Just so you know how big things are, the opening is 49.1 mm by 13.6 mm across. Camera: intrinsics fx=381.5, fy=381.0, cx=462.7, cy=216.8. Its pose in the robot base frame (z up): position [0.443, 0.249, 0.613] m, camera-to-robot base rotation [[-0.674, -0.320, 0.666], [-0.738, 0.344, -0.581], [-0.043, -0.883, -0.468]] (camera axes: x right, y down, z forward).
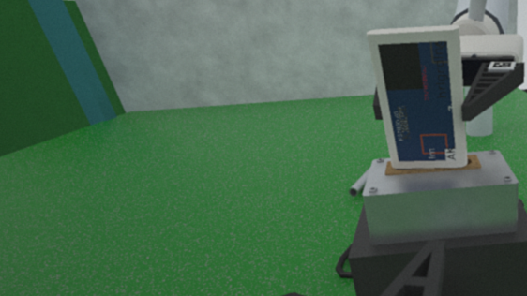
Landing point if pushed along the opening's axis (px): [429, 165]
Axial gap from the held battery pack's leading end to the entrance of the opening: 0.11 cm
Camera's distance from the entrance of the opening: 24.5 cm
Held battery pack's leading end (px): [429, 163]

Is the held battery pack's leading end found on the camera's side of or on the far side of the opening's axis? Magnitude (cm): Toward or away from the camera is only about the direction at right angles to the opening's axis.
0.23 cm to the camera's side

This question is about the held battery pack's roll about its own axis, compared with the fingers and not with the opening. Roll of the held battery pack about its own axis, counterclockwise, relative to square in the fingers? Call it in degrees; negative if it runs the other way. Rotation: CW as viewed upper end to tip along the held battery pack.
7

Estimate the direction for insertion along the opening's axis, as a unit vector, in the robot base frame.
[0.00, 0.00, -1.00]

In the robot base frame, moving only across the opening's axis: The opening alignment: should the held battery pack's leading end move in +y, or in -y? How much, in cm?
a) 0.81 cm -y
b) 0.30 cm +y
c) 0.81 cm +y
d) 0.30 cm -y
d
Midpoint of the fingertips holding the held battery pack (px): [420, 113]

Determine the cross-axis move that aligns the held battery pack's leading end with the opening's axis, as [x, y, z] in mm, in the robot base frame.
[0.6, -3.0, 0.0]
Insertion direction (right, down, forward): [0.04, 0.88, 0.47]
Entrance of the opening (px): [432, 163]

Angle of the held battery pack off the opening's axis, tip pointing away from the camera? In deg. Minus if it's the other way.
8

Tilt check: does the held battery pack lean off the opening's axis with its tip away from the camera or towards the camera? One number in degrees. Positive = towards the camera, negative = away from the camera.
-8

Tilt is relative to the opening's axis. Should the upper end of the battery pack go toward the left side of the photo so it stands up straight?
No
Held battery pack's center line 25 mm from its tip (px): [424, 125]

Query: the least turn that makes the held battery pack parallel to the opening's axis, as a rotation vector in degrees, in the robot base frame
[6, 5, 0]

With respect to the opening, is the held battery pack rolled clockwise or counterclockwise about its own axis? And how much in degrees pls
11° clockwise
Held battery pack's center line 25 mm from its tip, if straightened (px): [426, 123]
